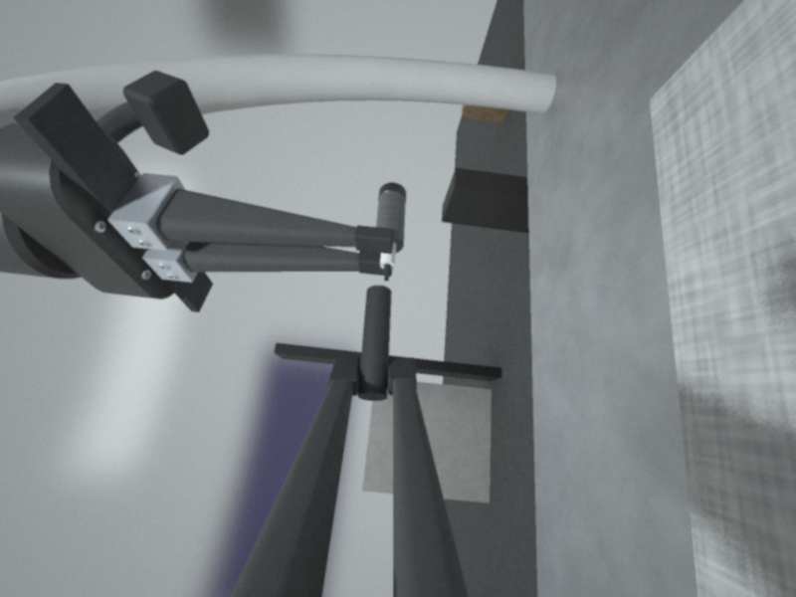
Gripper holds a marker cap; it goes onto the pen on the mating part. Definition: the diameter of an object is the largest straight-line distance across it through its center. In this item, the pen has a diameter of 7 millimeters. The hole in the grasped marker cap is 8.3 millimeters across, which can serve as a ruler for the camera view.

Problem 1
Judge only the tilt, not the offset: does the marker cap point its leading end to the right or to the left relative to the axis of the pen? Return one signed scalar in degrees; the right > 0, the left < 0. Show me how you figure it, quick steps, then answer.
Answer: Leading end at (379, 291)
30 mm back along its center line: (375, 356)
If it were straight, that would be at (373, 355)
The difference has a component of 1.3 px to the right
At about 2.55 px/mm, that's 1.3 / 2.55 = 0.5 mm
Its back end leans asin(0.5 / 30) = 1° that way, so its leading end points to the left
So: -1

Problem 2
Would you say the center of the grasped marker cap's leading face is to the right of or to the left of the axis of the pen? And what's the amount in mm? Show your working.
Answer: Leading end at (379, 291), pen at (386, 279)
Gap along the axis ≈ 5.6 mm
Pushed straight on, it lands at (380, 280)
Its miss has a component of 6.3 px to the left
Scale that way ≈ 2.26 px/mm
Offset = 6.3 / 2.26 = 2.8 mm
So: 2.8 mm left

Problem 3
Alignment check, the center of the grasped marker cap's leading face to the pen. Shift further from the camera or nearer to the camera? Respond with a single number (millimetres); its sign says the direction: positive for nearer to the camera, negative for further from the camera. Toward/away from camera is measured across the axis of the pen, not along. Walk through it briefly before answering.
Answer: Leading end at (379, 291), pen at (386, 279)
Gap along the axis ≈ 5.6 mm
Pushed straight on, it lands at (380, 280)
Its miss has a component of 1.4 px further from the camera
Scale that way ≈ 1.3 px/mm
Offset = 1.4 / 1.3 = 1.1 mm
So: 1.1

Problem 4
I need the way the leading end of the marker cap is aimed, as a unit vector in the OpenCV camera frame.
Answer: [0.03, -0.86, 0.50]

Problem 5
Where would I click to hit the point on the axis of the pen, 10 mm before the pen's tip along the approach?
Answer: (385, 299)

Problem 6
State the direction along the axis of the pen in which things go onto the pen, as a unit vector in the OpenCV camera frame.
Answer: [0.04, -0.84, 0.54]

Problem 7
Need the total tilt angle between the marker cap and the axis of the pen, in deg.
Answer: 2
